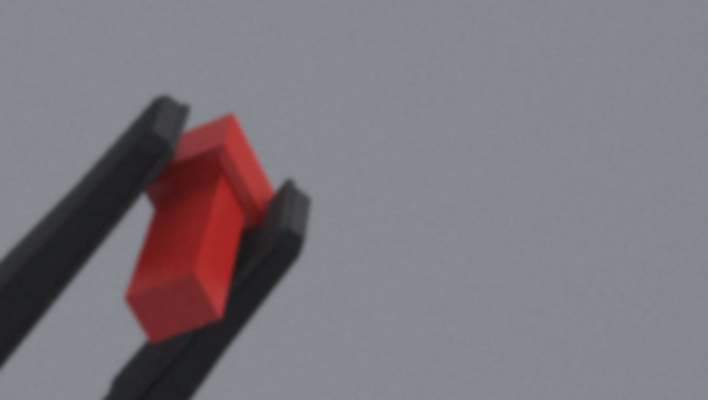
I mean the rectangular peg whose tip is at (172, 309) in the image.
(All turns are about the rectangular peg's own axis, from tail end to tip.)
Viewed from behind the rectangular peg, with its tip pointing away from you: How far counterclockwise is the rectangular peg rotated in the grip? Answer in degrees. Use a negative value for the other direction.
+28

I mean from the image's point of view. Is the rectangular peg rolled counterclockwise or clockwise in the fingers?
clockwise

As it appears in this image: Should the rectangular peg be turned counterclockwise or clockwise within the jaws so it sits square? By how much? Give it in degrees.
28° counterclockwise

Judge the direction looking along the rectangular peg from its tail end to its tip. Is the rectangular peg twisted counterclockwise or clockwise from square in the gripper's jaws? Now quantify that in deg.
28° counterclockwise
